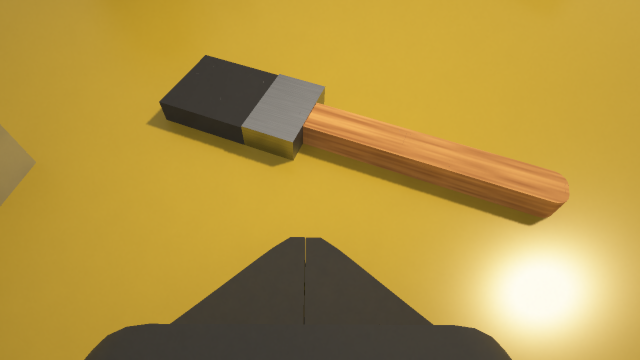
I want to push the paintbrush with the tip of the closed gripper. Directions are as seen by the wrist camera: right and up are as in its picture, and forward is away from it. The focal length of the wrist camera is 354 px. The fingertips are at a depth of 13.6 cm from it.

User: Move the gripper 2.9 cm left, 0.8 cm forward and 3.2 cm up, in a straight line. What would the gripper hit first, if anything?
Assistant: Nothing
